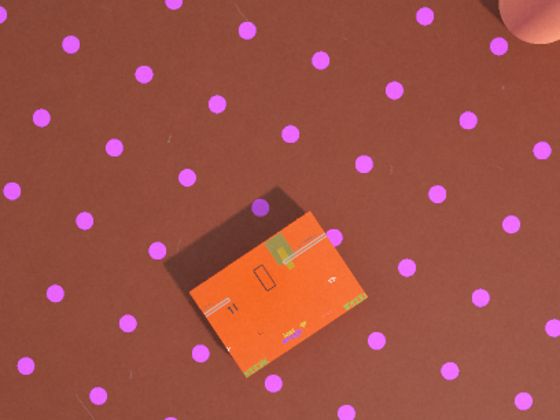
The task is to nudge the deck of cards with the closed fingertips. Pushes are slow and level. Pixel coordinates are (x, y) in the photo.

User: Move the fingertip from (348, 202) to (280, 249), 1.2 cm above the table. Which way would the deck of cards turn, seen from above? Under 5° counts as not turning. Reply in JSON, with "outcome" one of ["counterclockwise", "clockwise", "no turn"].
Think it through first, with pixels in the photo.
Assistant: In the photo, it goes mostly left.
The center of mass is at (277, 293).
The push's line passes above the center of mass.
Pushing left, above the center of mass, turns it counterclockwise.
Answer: {"outcome": "counterclockwise"}
